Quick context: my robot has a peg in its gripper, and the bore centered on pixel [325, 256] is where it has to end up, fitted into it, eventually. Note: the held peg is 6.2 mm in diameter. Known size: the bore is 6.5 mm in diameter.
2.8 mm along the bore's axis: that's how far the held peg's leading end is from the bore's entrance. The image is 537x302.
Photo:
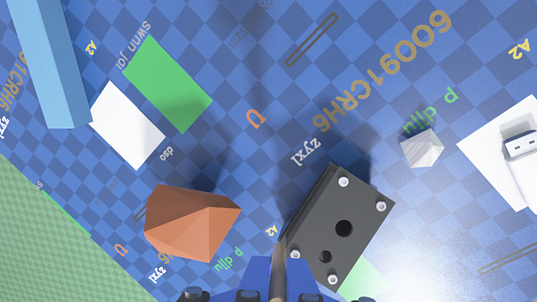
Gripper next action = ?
Shift the peg 21.5 mm right and 10.4 mm farther from the camera. Then slide it straight in.
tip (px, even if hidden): [279, 248]
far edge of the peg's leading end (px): [280, 253]
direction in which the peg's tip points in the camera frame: [0.05, 0.00, 1.00]
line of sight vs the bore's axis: 21 deg
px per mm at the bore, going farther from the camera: 2.0
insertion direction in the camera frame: [0.03, 0.00, 1.00]
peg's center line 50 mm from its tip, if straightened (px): [280, 294]
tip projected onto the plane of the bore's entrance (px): [279, 246]
